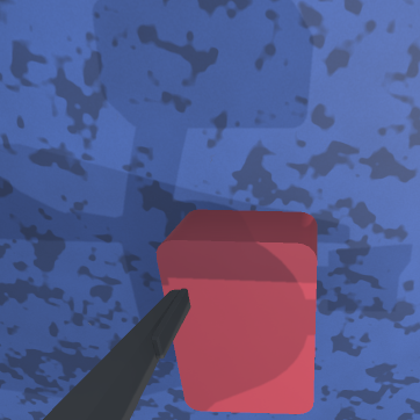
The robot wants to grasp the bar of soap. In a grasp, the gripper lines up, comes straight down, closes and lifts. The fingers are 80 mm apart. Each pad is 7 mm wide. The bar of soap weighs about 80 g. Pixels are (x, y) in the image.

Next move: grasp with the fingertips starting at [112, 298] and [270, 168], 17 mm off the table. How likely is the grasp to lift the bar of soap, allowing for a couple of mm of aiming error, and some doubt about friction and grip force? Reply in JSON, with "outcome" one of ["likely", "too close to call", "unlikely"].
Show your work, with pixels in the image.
Way in: clear.
The fingers overlap it by 7 mm from their tips.
They meet a corner or a slope.
That's too steep for friction to hold.
Answer: {"outcome": "unlikely"}
